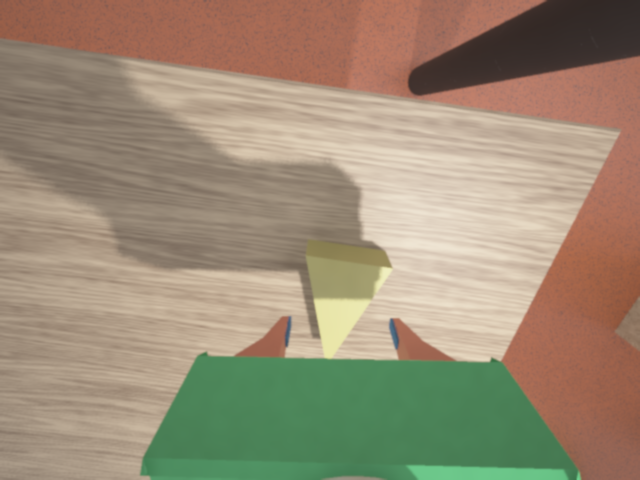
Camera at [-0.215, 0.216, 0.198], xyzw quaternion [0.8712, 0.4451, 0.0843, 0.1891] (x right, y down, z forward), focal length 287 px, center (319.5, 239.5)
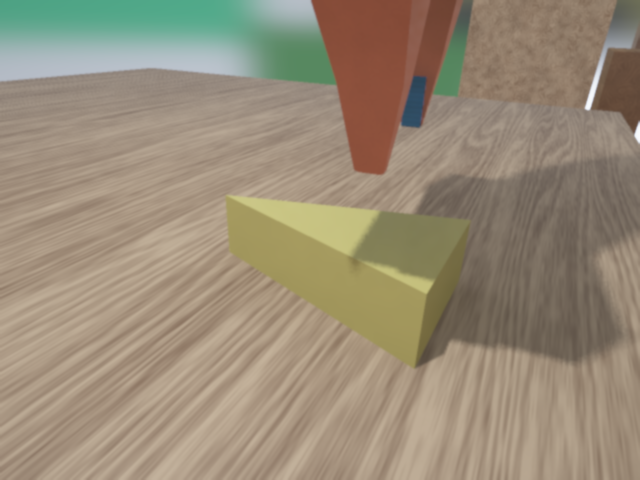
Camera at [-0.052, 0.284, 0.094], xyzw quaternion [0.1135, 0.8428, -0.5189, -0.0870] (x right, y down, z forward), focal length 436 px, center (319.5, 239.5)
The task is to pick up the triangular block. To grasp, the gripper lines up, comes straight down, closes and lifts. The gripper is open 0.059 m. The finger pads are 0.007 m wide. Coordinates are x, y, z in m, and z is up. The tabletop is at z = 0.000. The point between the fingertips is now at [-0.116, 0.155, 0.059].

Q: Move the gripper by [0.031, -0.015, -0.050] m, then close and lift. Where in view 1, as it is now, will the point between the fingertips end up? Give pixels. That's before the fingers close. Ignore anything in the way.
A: [343, 314]

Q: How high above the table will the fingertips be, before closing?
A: 0.009 m

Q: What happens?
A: It's held firmly, and lifts cleanly.

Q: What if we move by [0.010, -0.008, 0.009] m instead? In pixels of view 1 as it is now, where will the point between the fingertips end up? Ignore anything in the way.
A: [339, 349]

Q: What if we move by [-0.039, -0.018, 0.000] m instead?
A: [276, 291]

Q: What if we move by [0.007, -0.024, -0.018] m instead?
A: [316, 326]
